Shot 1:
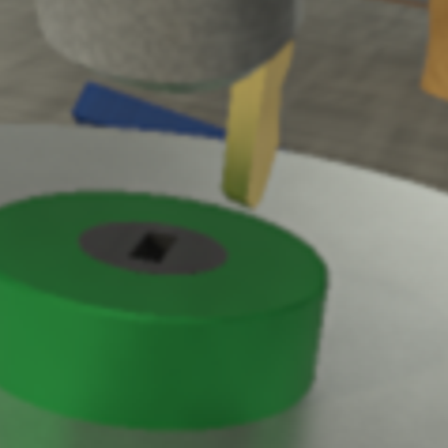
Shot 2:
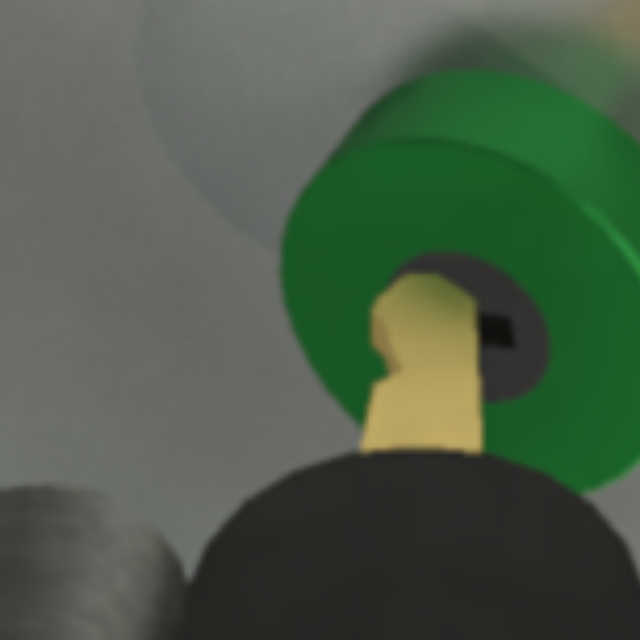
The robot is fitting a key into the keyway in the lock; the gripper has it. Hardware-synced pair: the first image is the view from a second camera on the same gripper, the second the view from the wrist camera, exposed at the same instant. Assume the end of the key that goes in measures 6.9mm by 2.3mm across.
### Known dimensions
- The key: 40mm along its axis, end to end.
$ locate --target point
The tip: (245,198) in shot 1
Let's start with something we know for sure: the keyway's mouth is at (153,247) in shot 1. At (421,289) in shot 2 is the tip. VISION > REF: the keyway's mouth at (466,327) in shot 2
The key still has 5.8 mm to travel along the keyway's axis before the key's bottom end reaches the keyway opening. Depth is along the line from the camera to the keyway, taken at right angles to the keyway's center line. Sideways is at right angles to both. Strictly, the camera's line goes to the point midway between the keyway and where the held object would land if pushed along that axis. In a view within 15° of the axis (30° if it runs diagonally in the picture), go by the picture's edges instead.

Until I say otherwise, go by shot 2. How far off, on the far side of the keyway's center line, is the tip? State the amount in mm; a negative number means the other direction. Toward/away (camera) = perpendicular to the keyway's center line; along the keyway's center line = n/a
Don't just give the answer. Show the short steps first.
Shot 2: tip at (421,289), keyway at (466,327)
Shot 1: tip at (245,198), keyway at (153,247)
Let g be the gap along the axis, d the offset away from shot 2's camera, and s the offset to the right in shot 2
s ≈ -3.9 mm
In shot 2 it looks -0.5 mm out along the axis: 0.71 g + 0.71 d + 0.02 s = -0.5
In shot 1 it looks 7.3 mm across the axis (right is positive): -0.69 d - 0.72 s = 7.3
Solving: g = 5.9 mm, d = -6.5 mm
Answer: -6.5
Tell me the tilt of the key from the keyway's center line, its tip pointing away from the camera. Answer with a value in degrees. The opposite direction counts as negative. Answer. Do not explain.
17
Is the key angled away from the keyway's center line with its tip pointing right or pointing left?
Left
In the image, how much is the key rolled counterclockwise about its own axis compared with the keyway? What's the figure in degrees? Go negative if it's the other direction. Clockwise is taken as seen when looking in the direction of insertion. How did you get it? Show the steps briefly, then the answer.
Across its tip, its midline runs from (406,289) to (437,290)
Matched to the keyway, that would run from (406,292) to (436,287)
So it's rolled about 10° clockwise
Answer: -10
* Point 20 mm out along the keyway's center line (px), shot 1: (171,3)
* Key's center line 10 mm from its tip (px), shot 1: (259,99)
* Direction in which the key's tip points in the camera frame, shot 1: [-0.17, 0.56, 0.81]
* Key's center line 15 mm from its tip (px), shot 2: (419,434)
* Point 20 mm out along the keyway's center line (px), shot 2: (349,546)
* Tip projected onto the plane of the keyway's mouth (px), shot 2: (452,238)
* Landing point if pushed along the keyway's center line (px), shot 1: (238,264)
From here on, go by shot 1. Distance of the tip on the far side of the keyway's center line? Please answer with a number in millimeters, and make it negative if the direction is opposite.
-1.7
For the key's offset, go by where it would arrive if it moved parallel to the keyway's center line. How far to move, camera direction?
1.7 mm away from the camera.
